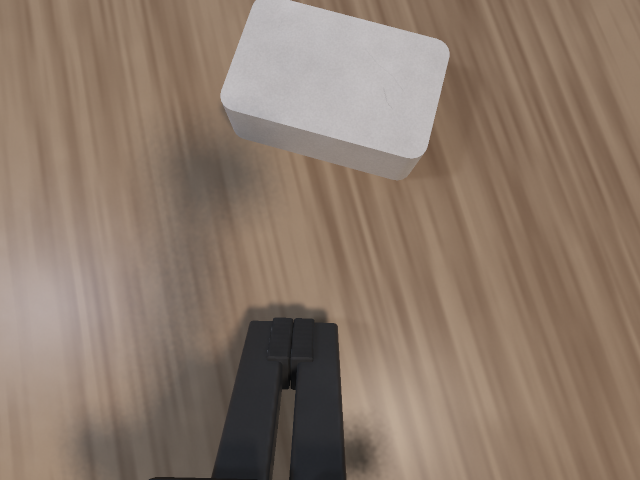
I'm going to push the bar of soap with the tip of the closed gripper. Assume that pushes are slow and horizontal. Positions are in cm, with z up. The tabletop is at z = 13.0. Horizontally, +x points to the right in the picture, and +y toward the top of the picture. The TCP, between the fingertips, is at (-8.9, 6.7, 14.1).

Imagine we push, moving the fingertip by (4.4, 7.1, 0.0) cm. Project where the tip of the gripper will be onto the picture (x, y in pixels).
(409, 145)

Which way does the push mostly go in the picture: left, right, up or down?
up

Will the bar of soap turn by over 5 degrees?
Yes

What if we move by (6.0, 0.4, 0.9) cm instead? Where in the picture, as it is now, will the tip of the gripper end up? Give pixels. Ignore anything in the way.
(473, 322)

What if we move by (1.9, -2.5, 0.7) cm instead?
(349, 415)
